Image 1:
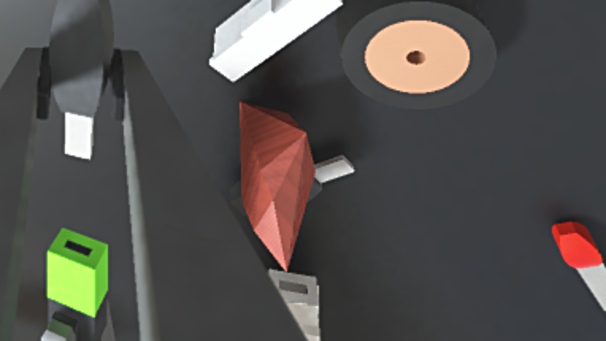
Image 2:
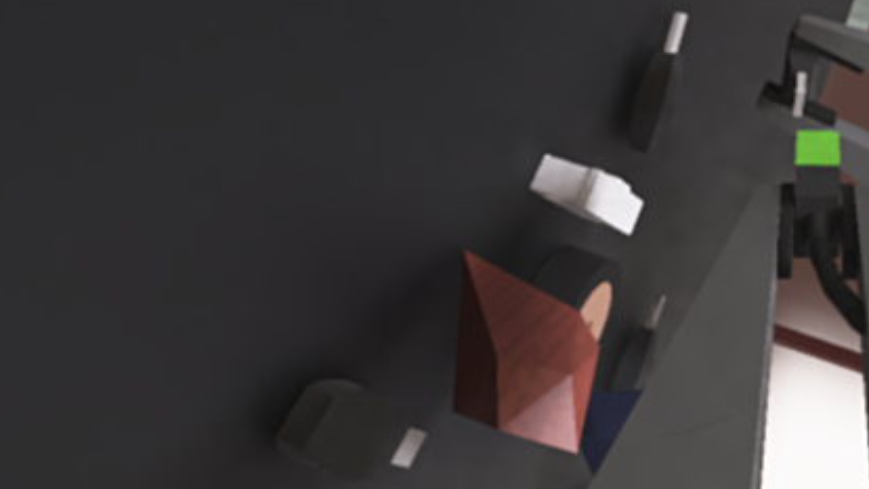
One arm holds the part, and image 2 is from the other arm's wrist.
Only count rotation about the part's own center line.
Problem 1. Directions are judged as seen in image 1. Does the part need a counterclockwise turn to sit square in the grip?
Yes
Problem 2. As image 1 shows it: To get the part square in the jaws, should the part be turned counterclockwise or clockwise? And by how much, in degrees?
17° counterclockwise
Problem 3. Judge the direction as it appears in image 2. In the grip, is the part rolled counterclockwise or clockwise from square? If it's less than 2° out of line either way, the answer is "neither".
Counterclockwise
